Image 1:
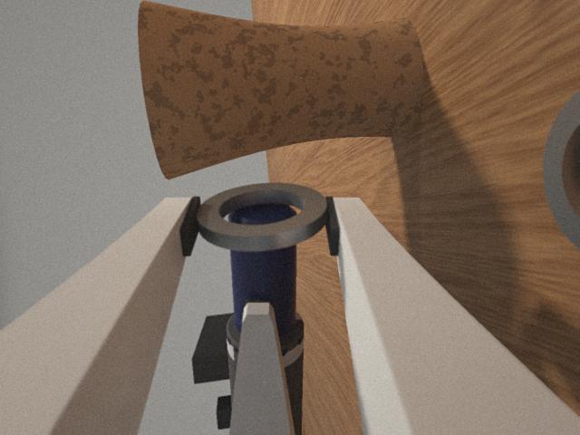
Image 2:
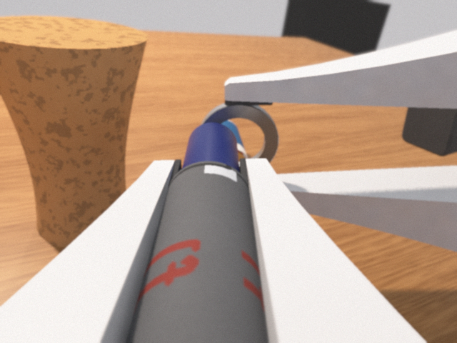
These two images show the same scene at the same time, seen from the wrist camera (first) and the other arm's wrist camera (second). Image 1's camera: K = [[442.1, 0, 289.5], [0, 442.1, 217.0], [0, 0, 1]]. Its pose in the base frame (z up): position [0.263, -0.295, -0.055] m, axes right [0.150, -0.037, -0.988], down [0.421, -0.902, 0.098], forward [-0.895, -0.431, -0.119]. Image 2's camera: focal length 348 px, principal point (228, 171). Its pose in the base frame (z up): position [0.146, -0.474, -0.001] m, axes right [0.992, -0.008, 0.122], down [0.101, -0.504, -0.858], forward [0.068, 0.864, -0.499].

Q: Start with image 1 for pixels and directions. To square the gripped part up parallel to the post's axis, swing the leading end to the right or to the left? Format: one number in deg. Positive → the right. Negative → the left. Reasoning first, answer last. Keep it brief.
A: Leading end at (263, 220)
10 mm back along its center line: (259, 184)
If it were straight, that would be at (262, 184)
The difference has a component of 2.8 px to the left
At about 3.97 px/mm, that's 2.8 / 3.97 = 0.7 mm
Its rear end leans asin(0.7 / 10) = 4° that way, so its leading end points to the right
Final answer: -4
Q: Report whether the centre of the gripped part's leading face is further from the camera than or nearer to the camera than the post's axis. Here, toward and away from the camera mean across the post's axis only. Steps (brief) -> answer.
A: Image 1: leading end at (263, 220), post at (262, 208)
Image 2: leading end at (238, 143), post at (212, 143)
Let g be the gap along the axis, d the offset away from image 1's camera, and s the offset to the right in image 1
s ≈ 0.1 mm
In image 1 it looks -3.0 mm out along the axis: 0.91 g + 0.41 d = -3.0
In image 2 it looks 10.3 mm across the axis (right is positive): -1.0 d + 0.05 s = 10.3
Solving: g = 1.3 mm, d = -10.3 mm
Final answer: Nearer
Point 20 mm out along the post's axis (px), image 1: (261, 139)
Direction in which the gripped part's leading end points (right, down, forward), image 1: [0.06, 0.90, 0.43]
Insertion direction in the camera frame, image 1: [-0.01, 0.91, 0.43]
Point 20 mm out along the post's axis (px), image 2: (213, 126)
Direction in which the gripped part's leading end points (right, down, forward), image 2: [0.01, 0.53, -0.85]
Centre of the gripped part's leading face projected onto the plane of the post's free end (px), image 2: (238, 144)
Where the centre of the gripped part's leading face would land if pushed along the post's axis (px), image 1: (263, 224)
